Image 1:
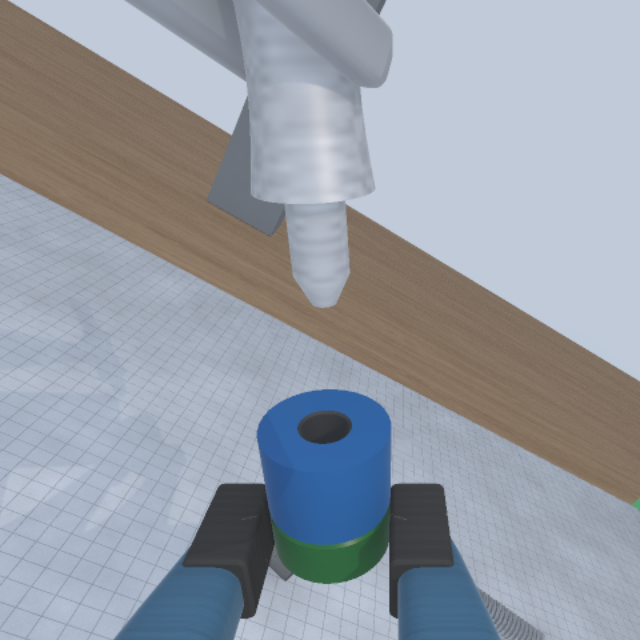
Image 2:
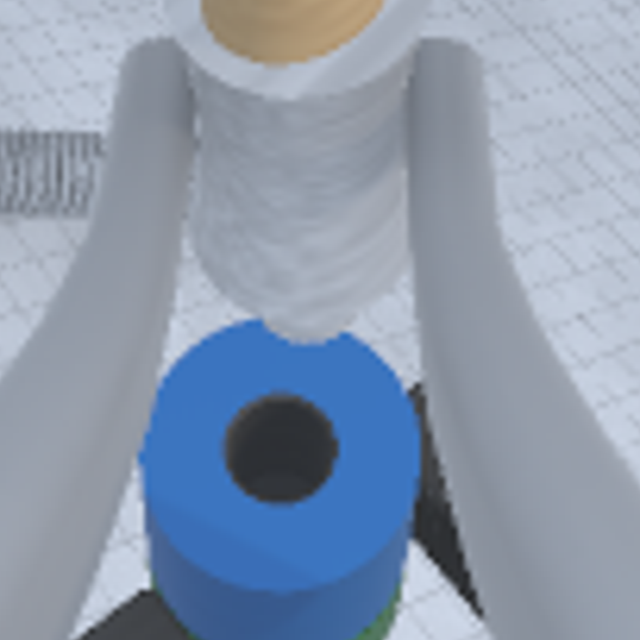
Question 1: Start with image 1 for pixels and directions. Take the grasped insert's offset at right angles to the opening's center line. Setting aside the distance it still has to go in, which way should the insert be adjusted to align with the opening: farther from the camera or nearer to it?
Farther
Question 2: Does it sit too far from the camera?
No.
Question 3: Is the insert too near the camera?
Yes
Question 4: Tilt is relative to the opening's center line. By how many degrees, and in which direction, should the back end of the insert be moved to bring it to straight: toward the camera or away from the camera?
2°, toward the camera
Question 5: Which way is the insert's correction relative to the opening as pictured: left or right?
Left
